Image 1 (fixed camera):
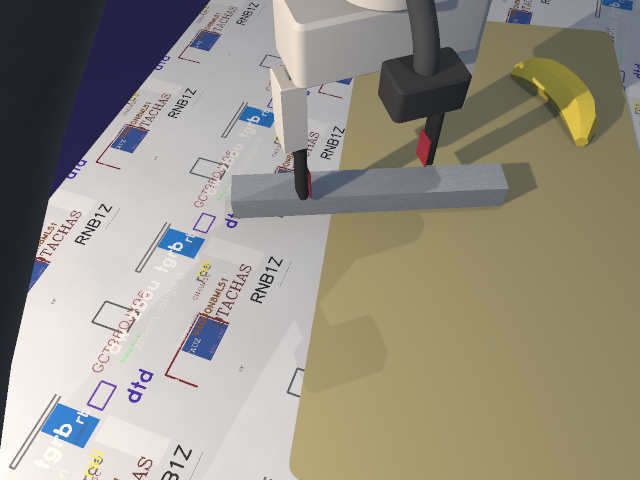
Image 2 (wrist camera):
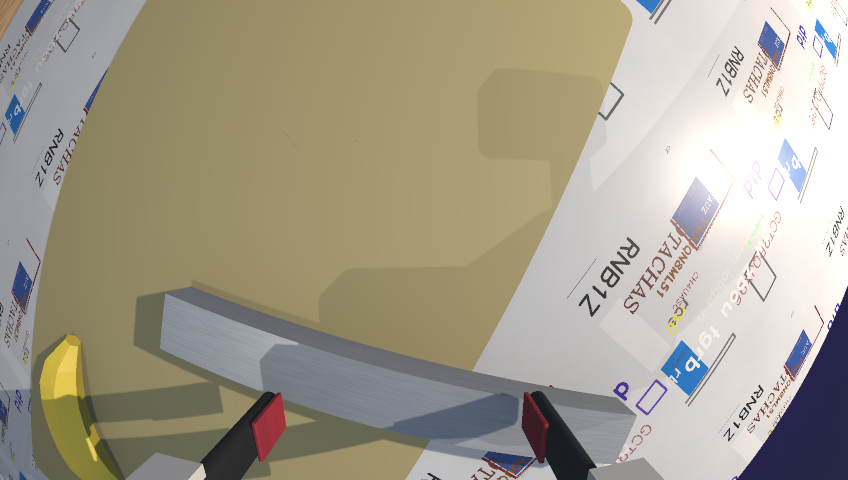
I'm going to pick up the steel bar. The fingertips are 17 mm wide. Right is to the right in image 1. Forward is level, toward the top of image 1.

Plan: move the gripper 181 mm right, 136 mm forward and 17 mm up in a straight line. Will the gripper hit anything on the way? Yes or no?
No
